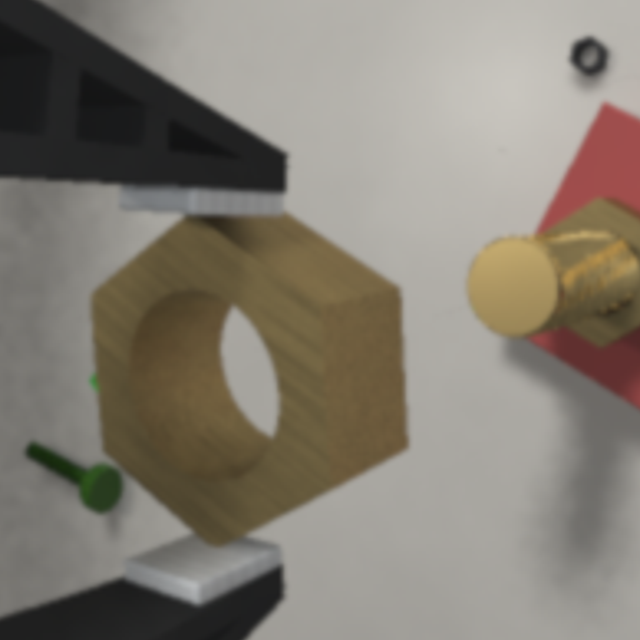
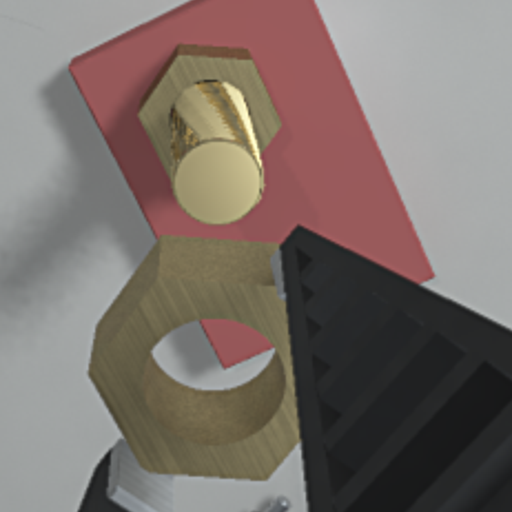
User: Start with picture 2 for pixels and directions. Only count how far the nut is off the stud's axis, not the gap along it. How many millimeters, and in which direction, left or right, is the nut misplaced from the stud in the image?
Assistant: 4 mm, left

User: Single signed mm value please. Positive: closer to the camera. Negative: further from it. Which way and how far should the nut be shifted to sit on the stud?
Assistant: 3

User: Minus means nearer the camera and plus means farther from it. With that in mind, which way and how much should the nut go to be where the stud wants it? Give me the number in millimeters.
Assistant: -3 mm
